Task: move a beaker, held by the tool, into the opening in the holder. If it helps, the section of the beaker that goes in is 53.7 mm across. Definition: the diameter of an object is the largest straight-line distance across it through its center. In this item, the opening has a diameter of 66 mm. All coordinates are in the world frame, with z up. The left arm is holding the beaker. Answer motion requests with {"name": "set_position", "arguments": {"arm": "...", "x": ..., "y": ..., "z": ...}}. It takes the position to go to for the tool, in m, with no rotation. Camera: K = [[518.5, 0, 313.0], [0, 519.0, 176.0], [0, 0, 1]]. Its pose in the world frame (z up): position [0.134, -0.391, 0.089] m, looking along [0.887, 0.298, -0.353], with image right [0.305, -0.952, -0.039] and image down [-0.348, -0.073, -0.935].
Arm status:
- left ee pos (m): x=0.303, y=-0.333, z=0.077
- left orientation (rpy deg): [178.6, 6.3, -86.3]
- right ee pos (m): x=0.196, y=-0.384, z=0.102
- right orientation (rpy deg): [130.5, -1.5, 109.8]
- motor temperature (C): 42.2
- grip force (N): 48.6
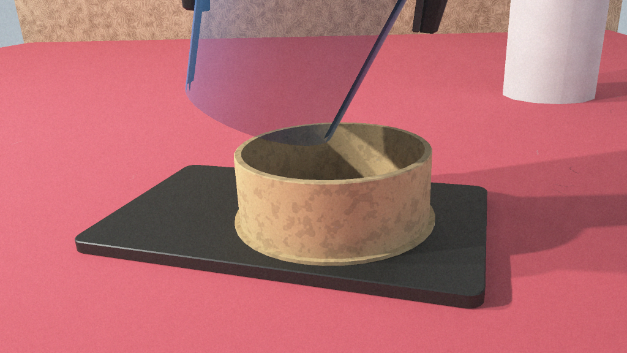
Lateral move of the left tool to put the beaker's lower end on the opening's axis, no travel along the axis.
{"name": "set_position", "arguments": {"arm": "left", "x": 0.310, "y": -0.357, "z": 0.077}}
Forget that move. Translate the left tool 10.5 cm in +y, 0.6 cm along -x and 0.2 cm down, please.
{"name": "set_position", "arguments": {"arm": "left", "x": 0.297, "y": -0.228, "z": 0.075}}
